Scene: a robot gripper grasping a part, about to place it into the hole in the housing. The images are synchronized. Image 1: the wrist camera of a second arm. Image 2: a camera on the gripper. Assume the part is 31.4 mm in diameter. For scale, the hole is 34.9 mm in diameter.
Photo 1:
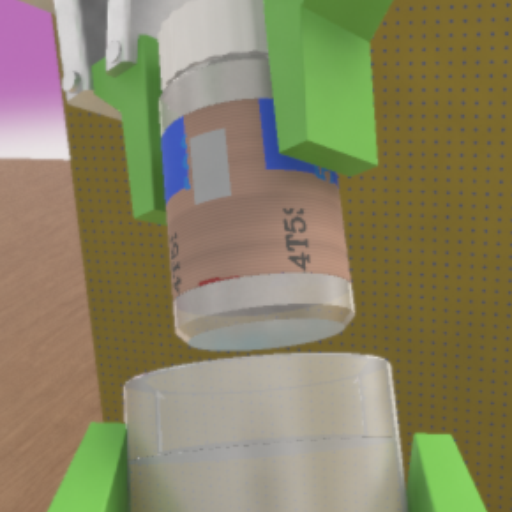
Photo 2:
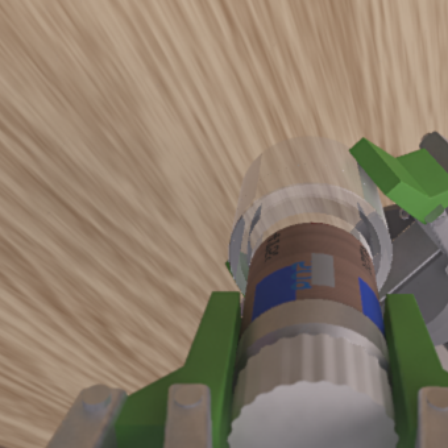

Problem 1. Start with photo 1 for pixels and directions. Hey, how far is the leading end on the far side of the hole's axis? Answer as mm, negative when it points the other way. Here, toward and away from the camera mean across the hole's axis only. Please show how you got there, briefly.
Photo 1: leading end at (266, 335), hole at (257, 376)
Photo 2: leading end at (311, 262), hole at (310, 257)
Let g be the gap along the axis, d the offset away from photo 1's camera, and s the offset to the right in photo 1
s ≈ 2.1 mm
In photo 1 it looks 6.8 mm out along the axis: 0.99 g - 0.14 d = 6.8
In photo 2 it looks 0.2 mm across the axis (right is positive): -0.64 d + 0.77 s = 0.2
Solving: g = 7.2 mm, d = 2.2 mm
Answer: 2.2
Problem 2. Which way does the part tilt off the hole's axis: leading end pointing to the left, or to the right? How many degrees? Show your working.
Leading end at (266, 335)
50 mm back along its center line: (240, 76)
If it were straight, that would be at (244, 76)
The difference has a component of 4.6 px to the left
At about 5.27 px/mm, that's 4.6 / 5.27 = 0.9 mm
Its rear end leans asin(0.9 / 50) = 1° that way, so its leading end points to the right
Answer: 1 deg right
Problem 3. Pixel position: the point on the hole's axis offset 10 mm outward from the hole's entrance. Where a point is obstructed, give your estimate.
(252, 318)
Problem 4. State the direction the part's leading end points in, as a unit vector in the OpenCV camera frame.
[0.10, 0.96, -0.26]
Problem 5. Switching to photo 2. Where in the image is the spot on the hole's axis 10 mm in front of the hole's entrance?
(311, 278)
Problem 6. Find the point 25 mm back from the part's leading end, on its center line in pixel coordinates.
(312, 323)
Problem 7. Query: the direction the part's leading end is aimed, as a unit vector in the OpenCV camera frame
[-0.01, -0.41, 0.91]
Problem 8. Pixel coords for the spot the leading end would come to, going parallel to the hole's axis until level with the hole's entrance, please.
(311, 247)
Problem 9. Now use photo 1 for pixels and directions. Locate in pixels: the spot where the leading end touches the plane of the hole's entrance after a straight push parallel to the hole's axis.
(270, 377)
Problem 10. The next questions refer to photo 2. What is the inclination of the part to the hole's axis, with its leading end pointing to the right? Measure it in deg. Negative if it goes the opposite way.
1
